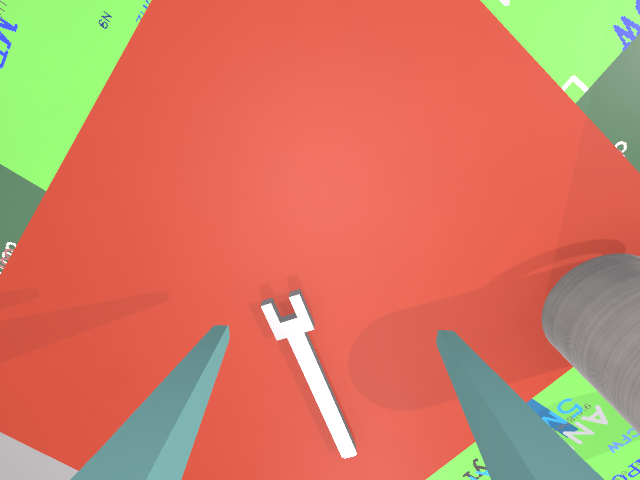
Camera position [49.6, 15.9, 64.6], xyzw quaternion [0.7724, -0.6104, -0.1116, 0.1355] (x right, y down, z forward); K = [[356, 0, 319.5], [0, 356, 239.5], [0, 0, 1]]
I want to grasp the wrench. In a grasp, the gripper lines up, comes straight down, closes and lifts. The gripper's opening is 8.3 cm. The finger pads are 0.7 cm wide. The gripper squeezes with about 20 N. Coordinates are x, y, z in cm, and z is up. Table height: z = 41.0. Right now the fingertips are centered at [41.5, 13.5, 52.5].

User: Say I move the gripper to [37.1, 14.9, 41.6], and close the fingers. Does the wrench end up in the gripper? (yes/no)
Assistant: no
